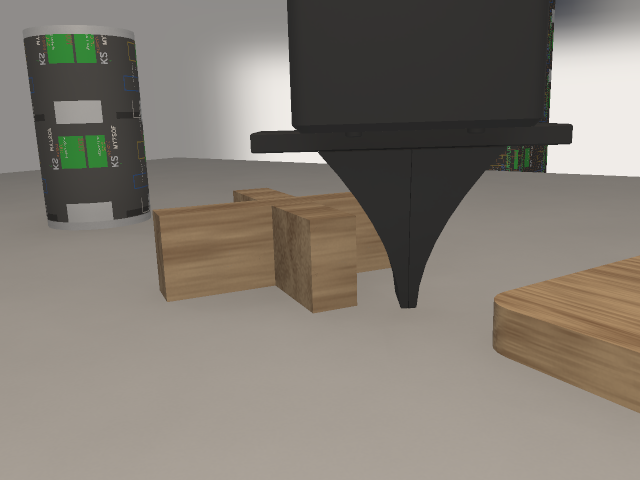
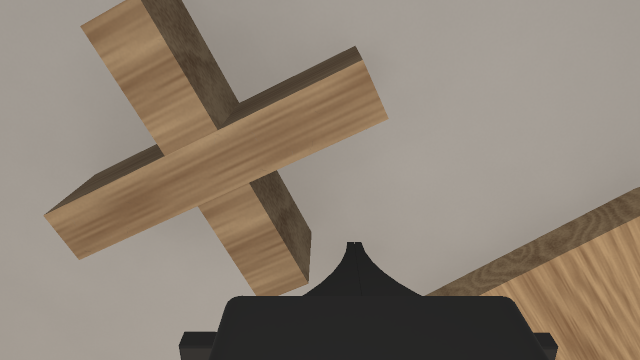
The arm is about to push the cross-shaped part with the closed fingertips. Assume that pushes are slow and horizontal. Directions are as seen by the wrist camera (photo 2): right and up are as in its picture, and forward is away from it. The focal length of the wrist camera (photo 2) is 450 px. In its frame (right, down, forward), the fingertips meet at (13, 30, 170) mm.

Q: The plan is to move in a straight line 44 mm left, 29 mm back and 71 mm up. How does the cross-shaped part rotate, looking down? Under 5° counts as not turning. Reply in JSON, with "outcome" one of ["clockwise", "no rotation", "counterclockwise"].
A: {"outcome": "counterclockwise"}

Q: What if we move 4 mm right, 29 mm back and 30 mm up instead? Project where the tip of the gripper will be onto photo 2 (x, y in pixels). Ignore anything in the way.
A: (374, 180)

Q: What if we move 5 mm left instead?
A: (340, 259)

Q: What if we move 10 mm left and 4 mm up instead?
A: (328, 249)

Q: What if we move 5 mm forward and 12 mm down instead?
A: (352, 287)
